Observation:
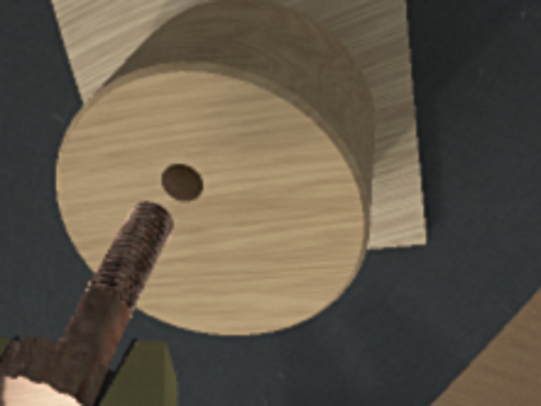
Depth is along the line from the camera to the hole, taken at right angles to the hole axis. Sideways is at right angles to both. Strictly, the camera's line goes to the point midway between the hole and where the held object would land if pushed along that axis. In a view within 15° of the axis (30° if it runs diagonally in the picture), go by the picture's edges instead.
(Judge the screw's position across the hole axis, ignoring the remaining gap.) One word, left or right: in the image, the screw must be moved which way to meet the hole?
right

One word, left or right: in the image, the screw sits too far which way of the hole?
left

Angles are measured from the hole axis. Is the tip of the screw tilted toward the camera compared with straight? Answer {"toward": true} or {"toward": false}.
{"toward": true}

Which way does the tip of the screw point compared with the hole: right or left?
Right

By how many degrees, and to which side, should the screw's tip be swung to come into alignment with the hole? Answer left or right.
2.4 degrees, left

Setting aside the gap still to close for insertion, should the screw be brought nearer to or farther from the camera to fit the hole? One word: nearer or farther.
farther

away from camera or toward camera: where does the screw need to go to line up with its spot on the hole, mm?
away from camera, 4 mm
